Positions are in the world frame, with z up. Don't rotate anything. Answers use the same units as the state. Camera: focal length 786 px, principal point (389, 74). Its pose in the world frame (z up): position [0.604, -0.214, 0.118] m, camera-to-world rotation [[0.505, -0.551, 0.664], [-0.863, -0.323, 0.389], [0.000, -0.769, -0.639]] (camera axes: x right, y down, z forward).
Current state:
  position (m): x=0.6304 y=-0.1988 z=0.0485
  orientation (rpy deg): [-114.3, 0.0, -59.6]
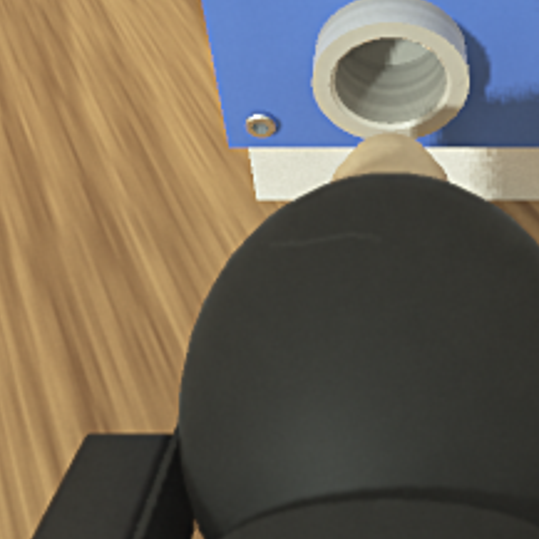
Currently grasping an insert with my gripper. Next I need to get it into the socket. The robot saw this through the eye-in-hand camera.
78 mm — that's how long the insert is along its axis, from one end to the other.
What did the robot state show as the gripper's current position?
x=0.6304 y=-0.1988 z=0.0485
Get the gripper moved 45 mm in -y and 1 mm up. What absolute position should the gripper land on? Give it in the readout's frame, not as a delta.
x=0.6304 y=-0.2438 z=0.0495
